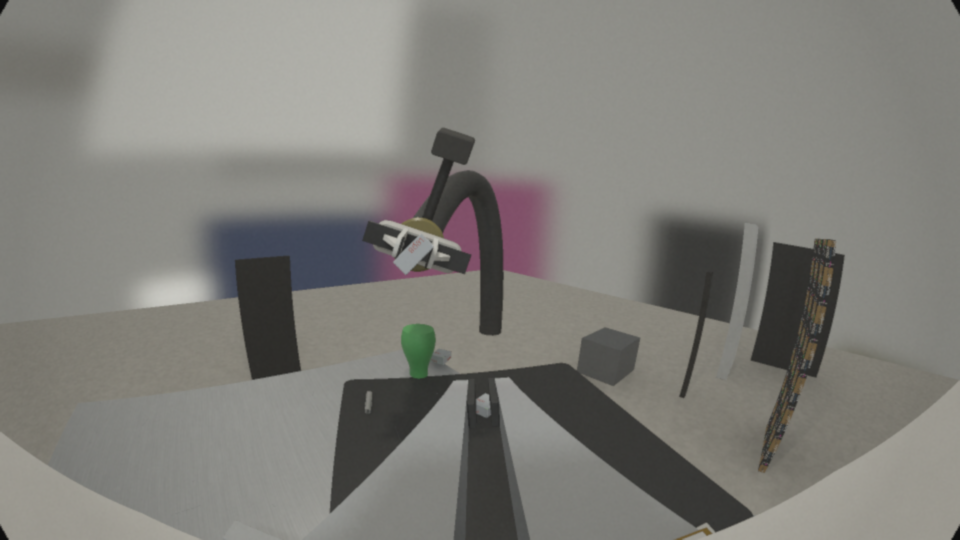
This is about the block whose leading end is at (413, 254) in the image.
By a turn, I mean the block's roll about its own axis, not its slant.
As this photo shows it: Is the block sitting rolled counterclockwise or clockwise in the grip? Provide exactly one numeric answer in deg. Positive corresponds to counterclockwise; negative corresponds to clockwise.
-27
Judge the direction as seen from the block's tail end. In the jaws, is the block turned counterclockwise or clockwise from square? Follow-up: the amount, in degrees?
Counterclockwise, 27 degrees
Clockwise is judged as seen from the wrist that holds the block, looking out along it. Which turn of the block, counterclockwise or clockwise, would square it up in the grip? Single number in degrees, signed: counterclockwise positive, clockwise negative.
-27
